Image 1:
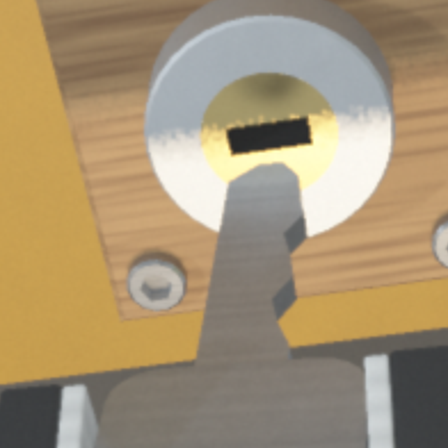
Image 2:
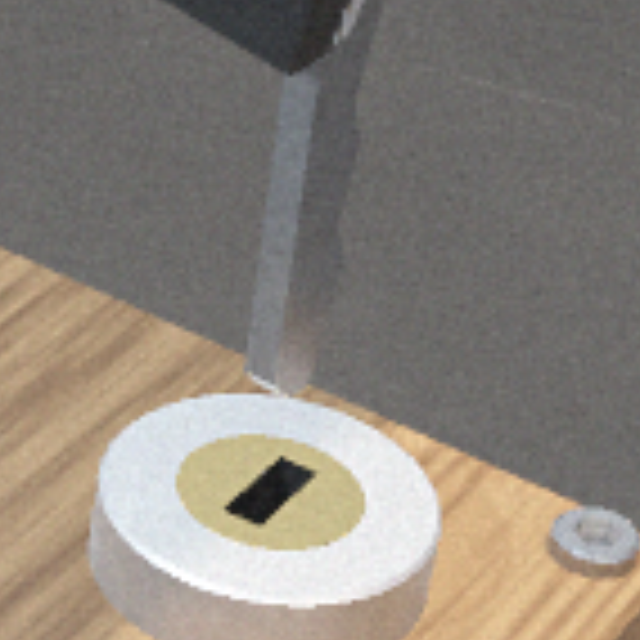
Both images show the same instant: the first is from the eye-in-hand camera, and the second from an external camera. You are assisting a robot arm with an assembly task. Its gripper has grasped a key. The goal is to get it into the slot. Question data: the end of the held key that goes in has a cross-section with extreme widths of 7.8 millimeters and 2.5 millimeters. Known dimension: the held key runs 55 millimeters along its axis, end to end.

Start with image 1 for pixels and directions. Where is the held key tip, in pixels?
(272, 173)

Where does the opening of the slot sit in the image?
(269, 136)

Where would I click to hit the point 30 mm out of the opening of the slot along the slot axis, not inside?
(262, 300)

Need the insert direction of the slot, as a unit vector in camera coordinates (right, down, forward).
[0.03, -0.65, 0.76]

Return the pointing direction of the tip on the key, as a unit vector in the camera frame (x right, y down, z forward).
[0.09, -0.66, 0.75]

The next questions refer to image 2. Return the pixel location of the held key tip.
(284, 384)

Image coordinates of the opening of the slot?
(270, 491)

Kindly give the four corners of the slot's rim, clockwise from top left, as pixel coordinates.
(221, 510), (280, 456), (317, 473), (259, 527)

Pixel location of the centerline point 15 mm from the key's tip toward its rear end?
(308, 215)

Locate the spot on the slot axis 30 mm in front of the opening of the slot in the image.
(331, 145)

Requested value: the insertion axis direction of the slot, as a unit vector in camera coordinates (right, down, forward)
[-0.04, 0.81, 0.59]

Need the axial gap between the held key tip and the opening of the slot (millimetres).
9.0

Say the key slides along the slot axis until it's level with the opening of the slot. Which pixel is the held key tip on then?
(266, 483)

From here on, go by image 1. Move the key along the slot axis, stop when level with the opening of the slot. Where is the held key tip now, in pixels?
(274, 129)

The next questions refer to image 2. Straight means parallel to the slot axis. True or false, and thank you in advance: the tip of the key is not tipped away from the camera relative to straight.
False

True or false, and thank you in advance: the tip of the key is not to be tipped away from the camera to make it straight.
True

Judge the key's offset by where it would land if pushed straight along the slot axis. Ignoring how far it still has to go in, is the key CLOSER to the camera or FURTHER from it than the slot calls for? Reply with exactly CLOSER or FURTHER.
FURTHER

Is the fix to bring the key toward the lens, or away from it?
Toward the lens, 0.9 mm.

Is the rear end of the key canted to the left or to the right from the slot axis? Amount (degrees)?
1 degree left
